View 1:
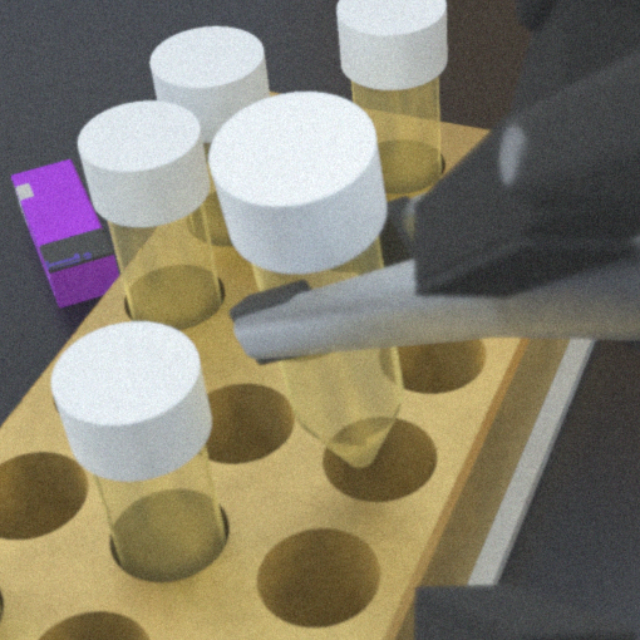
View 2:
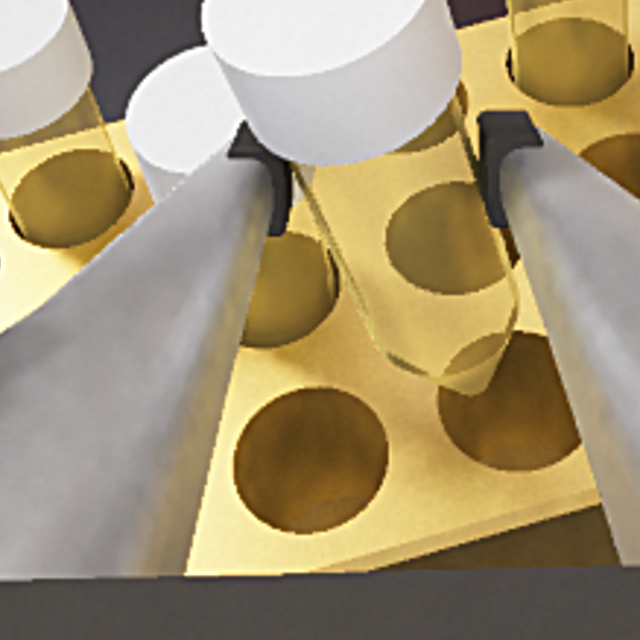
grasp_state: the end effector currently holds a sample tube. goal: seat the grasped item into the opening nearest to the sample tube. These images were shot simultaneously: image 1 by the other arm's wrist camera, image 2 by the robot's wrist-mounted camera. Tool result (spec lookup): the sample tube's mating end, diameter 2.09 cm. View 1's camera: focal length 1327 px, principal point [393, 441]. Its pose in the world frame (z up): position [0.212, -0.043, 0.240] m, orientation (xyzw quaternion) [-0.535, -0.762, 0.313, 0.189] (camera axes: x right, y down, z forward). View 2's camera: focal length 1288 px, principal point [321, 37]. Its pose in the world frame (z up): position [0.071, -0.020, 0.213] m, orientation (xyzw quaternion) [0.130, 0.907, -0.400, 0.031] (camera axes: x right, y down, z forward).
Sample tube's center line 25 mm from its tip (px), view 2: [432, 281]
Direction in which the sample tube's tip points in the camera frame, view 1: [0.11, 0.59, 0.80]
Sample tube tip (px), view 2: [471, 379]
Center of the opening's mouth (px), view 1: [379, 458]

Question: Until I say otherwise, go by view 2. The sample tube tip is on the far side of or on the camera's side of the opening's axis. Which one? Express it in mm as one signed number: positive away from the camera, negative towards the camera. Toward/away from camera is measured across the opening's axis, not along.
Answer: 0.1
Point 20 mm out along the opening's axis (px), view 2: [507, 321]
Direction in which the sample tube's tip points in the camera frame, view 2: [0.28, 0.69, 0.66]
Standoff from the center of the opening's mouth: 6.2 mm
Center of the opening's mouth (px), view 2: [516, 398]
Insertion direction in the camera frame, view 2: [0.16, 0.72, 0.68]
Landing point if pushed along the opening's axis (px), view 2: [475, 401]
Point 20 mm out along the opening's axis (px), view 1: [374, 388]
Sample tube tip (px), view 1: [361, 456]
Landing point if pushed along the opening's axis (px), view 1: [362, 477]

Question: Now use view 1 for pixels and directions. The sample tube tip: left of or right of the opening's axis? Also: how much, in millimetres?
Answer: 3.7 mm left

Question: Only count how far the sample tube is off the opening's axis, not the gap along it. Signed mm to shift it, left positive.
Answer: -3.7 mm
